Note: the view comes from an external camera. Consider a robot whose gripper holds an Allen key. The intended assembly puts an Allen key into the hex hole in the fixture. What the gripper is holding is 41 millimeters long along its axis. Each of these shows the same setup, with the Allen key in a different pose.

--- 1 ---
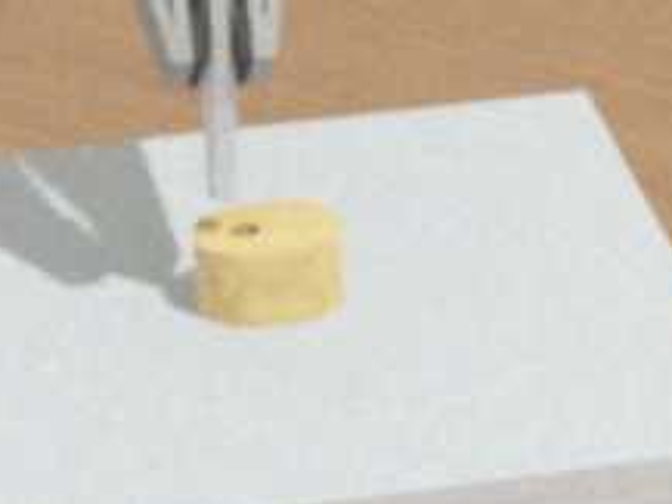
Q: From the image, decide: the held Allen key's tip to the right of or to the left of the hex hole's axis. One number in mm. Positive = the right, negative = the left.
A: -2.8
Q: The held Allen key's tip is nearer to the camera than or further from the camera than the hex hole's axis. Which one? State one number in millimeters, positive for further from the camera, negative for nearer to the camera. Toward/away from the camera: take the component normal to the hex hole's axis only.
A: -0.1
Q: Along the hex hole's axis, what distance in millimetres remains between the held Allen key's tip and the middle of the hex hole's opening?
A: 6.0 mm

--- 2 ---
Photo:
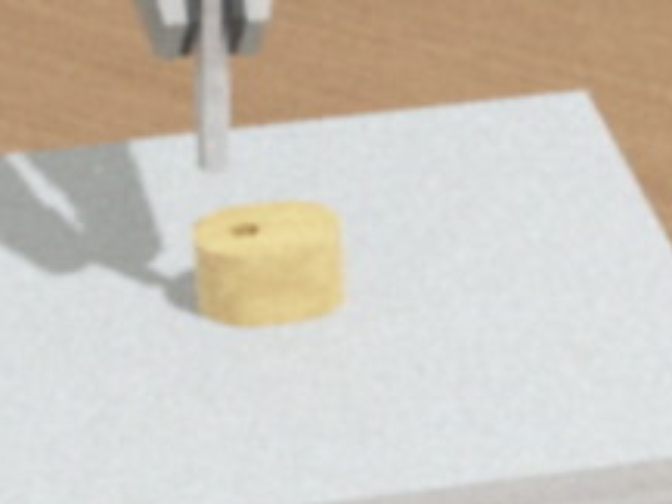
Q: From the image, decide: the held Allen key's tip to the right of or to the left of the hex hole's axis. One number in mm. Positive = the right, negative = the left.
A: -3.7
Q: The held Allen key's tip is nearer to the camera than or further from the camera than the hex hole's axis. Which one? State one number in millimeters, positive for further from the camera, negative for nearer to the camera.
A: 0.0
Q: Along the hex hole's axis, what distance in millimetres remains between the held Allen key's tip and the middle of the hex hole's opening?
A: 10.2 mm

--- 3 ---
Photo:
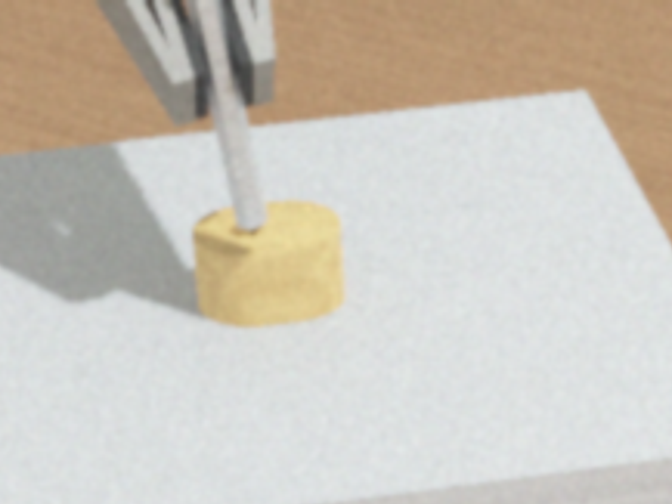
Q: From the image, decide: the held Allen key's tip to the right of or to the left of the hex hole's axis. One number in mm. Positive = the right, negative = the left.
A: 1.4
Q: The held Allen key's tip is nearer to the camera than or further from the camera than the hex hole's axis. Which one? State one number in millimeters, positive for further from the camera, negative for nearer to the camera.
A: -9.1
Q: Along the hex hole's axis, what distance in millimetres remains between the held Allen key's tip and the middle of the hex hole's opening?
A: 5.4 mm

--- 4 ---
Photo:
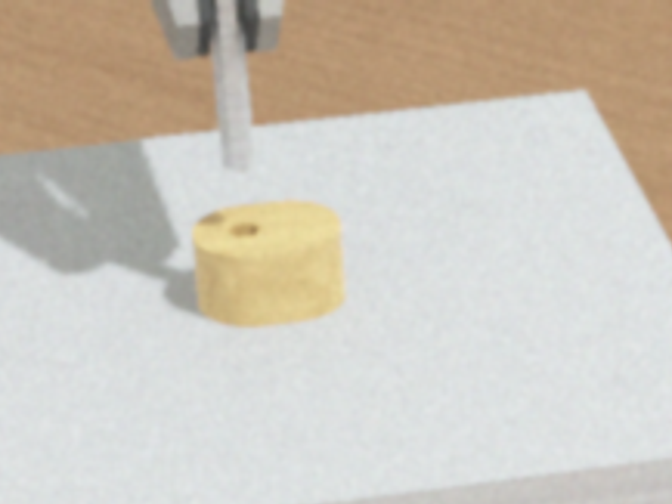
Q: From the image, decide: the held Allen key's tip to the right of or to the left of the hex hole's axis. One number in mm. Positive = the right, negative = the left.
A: 0.0
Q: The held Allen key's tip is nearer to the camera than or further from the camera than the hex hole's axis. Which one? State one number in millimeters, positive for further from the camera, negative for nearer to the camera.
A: 0.0
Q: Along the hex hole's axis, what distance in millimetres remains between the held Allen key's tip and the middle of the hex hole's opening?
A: 10.3 mm

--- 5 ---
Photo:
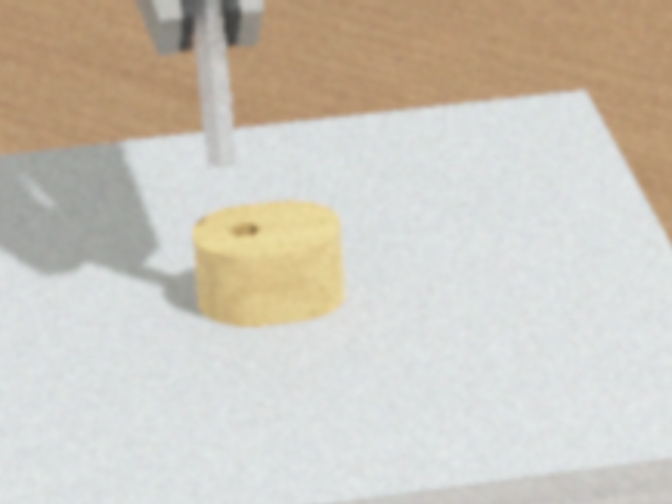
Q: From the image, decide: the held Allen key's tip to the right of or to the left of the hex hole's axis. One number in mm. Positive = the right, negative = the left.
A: -2.5
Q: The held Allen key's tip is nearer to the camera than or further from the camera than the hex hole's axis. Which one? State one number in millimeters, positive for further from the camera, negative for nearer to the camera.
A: -0.2
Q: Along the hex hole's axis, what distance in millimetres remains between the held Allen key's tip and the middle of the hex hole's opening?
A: 11.3 mm

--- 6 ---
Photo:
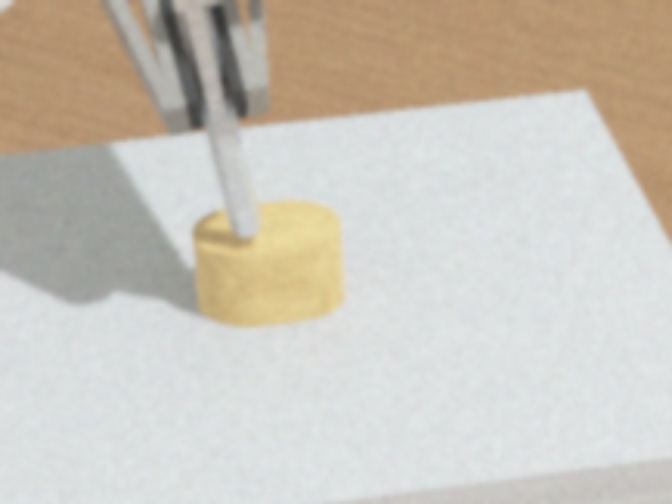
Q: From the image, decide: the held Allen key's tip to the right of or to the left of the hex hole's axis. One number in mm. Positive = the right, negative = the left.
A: 0.4
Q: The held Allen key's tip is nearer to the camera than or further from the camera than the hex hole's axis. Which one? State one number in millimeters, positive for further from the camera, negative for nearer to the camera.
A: -4.6
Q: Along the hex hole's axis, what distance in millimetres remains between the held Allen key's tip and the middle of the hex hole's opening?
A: 2.2 mm

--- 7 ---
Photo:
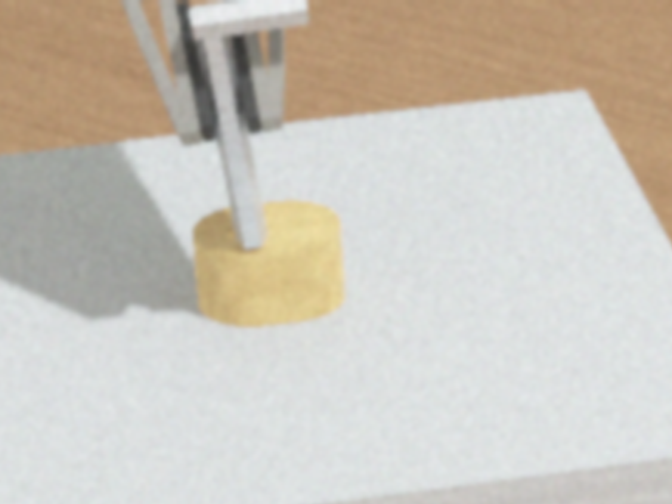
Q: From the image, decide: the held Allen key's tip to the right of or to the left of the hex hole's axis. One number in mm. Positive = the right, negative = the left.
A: 1.1
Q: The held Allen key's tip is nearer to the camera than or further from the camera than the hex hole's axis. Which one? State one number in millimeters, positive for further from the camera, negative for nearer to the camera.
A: -5.8
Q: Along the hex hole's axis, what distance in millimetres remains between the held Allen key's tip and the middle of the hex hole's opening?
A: 1.2 mm

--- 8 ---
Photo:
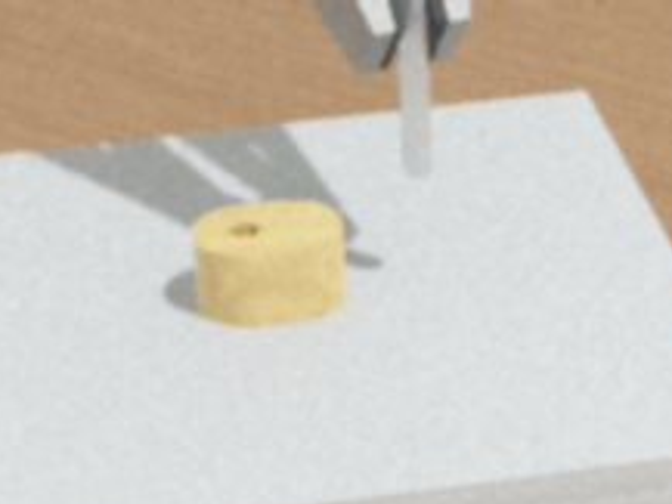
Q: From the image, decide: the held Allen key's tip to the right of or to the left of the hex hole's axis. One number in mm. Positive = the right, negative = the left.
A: 26.5
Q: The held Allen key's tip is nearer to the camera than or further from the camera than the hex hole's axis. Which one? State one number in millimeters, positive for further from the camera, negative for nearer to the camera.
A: 3.4
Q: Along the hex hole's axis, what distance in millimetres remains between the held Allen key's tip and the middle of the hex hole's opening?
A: 6.1 mm
